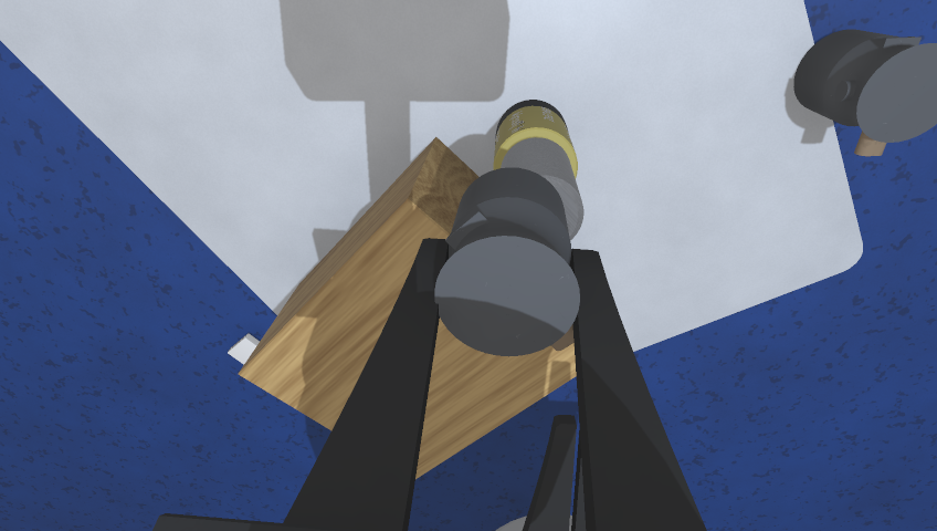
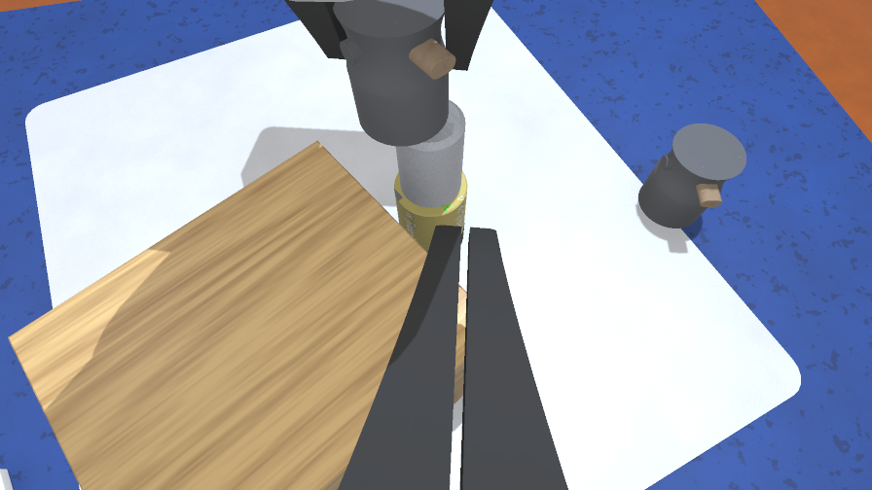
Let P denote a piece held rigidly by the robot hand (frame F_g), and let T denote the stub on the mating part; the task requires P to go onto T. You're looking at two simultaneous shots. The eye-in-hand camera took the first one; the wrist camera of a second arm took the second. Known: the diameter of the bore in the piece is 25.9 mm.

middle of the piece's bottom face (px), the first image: [510, 218]
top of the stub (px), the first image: [540, 218]
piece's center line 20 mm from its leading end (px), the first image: [509, 251]
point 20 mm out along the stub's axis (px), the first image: [545, 253]
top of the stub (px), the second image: [429, 118]
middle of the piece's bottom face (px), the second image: [403, 112]
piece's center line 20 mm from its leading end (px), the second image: [398, 64]
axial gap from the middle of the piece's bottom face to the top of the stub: 1.7 mm
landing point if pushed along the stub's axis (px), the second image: [403, 115]
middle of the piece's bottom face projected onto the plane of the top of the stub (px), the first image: [510, 215]
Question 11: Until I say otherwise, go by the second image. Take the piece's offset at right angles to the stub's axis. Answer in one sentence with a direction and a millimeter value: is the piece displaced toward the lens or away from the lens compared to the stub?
It is displaced 1.9 mm away from the lens.
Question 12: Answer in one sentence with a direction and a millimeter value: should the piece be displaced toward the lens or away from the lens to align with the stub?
It should be displaced 1.9 mm toward the lens.
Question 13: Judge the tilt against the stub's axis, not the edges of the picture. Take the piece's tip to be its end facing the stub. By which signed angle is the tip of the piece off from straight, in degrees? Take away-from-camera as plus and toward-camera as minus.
-1.5°
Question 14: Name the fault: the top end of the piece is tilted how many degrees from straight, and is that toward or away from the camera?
1.5 degrees away from the camera
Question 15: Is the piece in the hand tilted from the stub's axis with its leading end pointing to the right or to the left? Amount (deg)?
1.1° right
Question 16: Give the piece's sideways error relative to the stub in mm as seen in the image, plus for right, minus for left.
-8.6 mm
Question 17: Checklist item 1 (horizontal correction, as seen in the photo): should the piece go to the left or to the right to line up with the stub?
Right
